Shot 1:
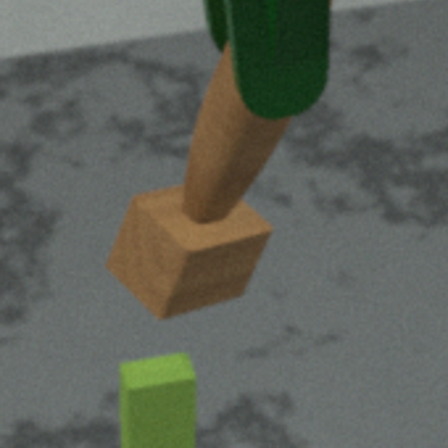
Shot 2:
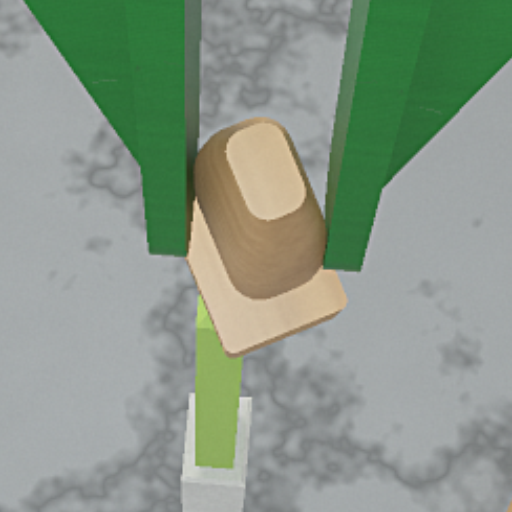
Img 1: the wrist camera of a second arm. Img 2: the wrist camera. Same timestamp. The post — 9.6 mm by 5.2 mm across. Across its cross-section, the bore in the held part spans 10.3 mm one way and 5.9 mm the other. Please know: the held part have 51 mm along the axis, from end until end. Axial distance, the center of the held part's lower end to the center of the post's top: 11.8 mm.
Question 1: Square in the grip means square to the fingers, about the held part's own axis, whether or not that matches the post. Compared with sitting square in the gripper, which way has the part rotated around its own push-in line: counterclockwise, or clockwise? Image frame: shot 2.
It has rotated counterclockwise, by 27 degrees.
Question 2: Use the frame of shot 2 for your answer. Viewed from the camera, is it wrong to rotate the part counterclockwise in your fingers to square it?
Yes
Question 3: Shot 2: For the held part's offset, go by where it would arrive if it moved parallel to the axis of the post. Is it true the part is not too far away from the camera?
Yes
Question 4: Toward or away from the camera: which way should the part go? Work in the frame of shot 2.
Away from the camera
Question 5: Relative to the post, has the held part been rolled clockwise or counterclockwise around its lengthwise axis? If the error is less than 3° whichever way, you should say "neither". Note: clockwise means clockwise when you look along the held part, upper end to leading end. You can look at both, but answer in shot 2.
Counterclockwise
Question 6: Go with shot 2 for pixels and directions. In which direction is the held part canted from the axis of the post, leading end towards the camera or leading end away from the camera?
Away
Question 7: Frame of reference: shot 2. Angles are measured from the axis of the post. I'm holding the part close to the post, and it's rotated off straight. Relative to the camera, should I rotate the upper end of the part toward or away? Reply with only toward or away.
away
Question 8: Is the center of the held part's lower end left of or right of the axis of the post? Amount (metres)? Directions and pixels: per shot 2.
Right, 0.003 m
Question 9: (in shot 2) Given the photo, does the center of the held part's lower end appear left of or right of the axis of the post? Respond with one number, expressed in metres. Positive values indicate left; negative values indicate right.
-0.003
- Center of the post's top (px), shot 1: (157, 363)
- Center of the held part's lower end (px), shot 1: (174, 281)
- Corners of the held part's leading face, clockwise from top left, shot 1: (102, 266), (188, 244), (245, 296), (159, 322)
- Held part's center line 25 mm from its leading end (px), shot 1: (240, 127)
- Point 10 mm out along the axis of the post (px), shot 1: (157, 309)
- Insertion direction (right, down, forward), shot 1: [-0.04, 0.76, 0.65]
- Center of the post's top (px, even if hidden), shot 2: (224, 283)
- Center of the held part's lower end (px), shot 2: (252, 261)
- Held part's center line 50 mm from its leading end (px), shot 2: (265, 173)
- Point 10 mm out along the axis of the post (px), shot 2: (226, 240)
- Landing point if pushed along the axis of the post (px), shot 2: (248, 310)
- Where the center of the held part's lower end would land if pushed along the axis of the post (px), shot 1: (174, 346)
